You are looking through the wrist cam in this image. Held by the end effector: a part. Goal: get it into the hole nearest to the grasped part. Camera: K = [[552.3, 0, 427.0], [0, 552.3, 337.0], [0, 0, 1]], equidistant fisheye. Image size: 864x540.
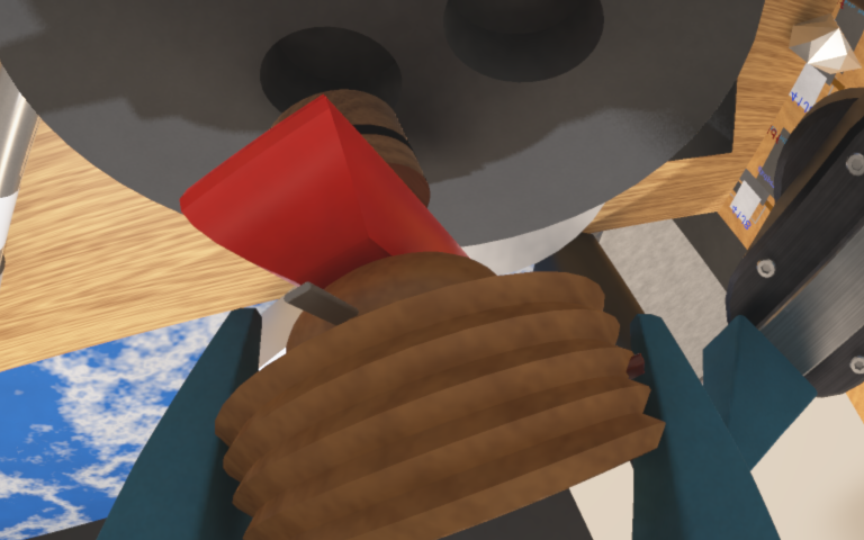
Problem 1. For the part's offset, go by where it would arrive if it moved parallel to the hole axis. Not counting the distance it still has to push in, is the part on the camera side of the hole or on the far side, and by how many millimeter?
On the far side, 6 mm.

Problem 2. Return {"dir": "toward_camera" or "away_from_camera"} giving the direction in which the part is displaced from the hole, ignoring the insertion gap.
{"dir": "away_from_camera"}

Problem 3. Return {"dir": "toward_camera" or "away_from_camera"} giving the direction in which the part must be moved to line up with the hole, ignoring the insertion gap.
{"dir": "toward_camera"}

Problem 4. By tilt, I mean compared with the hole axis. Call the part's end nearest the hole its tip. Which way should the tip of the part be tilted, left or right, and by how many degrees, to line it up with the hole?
Right, 21 degrees

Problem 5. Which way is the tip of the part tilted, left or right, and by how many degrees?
Left, 21 degrees

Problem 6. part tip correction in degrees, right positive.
21

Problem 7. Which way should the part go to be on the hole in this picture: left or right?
left

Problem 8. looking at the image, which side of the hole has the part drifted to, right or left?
right

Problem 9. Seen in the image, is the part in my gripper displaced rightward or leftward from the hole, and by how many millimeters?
Rightward, 2 mm

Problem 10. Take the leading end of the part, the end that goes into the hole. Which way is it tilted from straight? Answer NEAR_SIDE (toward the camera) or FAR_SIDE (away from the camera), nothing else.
FAR_SIDE
